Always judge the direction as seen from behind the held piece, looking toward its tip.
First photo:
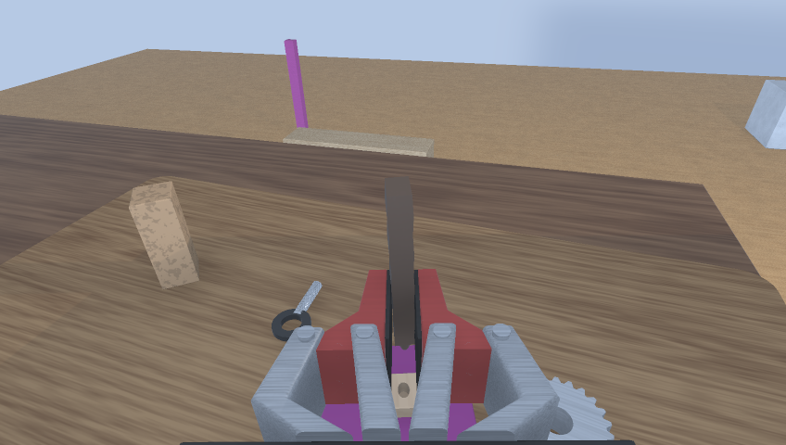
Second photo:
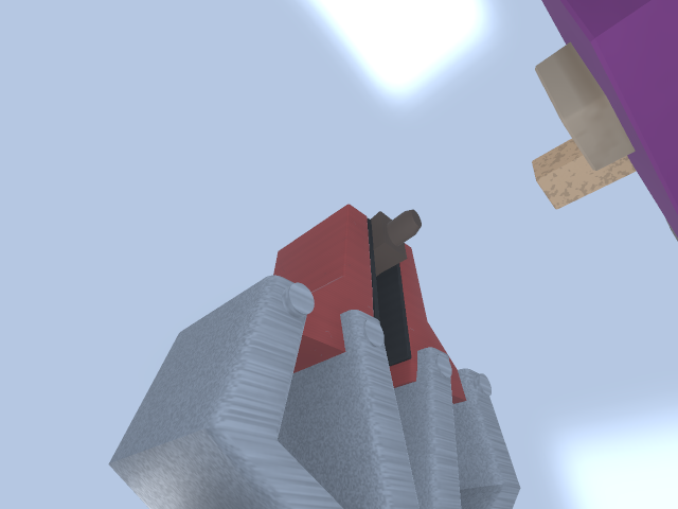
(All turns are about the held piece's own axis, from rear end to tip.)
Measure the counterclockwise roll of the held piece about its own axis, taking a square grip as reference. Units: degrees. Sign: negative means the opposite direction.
+5
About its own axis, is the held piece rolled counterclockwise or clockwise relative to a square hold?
counterclockwise
